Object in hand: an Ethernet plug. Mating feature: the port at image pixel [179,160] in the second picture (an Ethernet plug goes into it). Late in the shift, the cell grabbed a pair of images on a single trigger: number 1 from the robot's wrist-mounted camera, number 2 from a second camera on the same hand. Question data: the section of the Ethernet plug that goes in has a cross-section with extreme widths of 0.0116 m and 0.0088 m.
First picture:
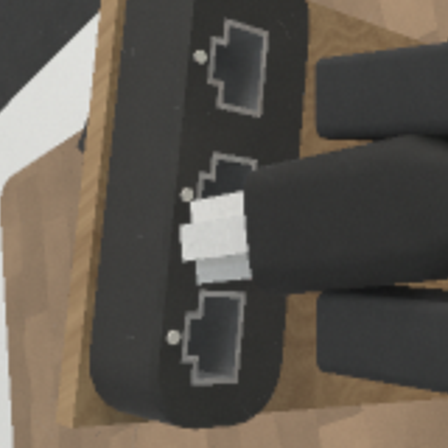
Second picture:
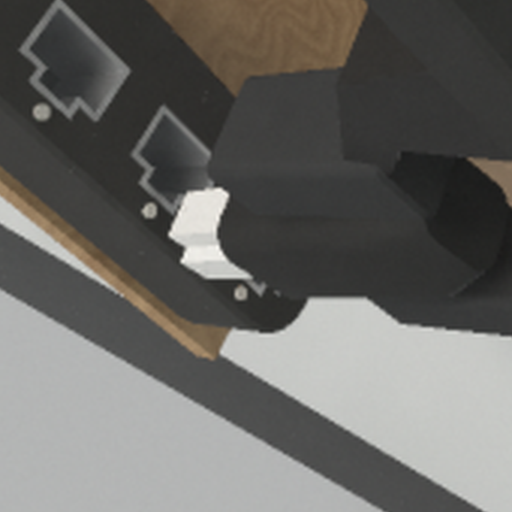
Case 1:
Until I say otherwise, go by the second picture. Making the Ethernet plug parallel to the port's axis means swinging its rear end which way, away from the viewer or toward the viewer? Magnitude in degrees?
away, 6°

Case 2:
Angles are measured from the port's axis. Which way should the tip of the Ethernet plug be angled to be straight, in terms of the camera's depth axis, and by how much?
Toward the camera, 6°
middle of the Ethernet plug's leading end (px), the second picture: x=209, y=234

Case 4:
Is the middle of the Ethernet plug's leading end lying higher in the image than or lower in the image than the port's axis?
lower

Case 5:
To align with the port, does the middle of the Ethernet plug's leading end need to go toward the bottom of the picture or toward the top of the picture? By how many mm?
up, 10.1 mm
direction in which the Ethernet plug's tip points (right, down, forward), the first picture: [-0.75, 0.15, 0.64]
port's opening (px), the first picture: x=231, y=201
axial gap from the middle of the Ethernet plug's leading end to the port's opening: 5.6 mm
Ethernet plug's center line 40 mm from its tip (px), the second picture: x=417, y=216
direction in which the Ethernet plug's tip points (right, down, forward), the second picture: [-0.67, 0.10, 0.73]
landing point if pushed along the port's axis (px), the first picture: x=186, y=240
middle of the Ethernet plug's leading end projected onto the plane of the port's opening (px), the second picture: x=183, y=233
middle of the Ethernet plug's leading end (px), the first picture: x=210, y=241
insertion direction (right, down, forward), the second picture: [-0.75, 0.02, 0.66]
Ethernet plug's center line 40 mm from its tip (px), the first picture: x=431, y=207
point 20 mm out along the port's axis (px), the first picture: x=323, y=202

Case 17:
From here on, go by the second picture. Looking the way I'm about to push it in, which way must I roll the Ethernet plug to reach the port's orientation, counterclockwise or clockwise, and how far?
Clockwise, 7°.

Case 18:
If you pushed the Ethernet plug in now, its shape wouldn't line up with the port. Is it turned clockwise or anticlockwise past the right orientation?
It's turned anticlockwise past it.

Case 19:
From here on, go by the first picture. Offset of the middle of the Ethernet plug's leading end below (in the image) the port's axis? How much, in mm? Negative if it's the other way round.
6.1

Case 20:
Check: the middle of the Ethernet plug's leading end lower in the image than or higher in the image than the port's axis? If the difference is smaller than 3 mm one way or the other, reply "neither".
lower

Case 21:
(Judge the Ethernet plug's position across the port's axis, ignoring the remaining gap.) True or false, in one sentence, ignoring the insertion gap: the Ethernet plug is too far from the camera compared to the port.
False, it is not too far from the camera.

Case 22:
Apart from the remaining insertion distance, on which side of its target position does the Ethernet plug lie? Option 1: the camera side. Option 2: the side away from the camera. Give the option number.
1
